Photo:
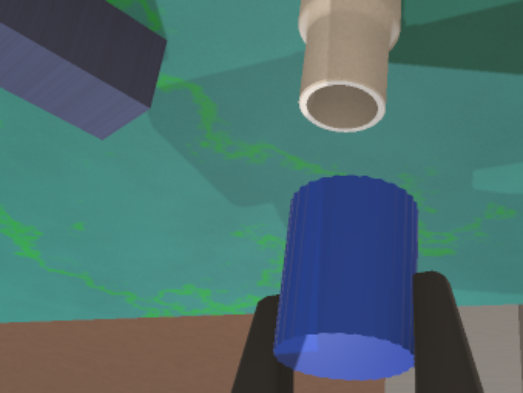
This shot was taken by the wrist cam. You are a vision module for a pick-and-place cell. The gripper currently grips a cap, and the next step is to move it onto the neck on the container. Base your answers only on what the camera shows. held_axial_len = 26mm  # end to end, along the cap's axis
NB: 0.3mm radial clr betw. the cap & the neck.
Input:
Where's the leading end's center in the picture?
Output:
(354, 209)
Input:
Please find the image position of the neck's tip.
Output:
(342, 107)
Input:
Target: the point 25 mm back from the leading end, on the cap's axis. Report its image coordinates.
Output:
(344, 352)
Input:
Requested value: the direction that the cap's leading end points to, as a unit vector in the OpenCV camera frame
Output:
[0.06, -0.86, 0.51]
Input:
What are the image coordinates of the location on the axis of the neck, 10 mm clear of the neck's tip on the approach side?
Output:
(338, 154)
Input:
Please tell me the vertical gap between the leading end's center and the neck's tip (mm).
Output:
20 mm
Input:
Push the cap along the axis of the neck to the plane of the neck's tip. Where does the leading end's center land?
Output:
(361, 114)
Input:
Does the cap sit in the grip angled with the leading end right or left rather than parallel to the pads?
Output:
right
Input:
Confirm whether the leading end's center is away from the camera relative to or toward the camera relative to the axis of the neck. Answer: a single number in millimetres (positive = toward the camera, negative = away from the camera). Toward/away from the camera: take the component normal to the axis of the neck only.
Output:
-2
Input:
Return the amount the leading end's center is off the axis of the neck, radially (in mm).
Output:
4 mm
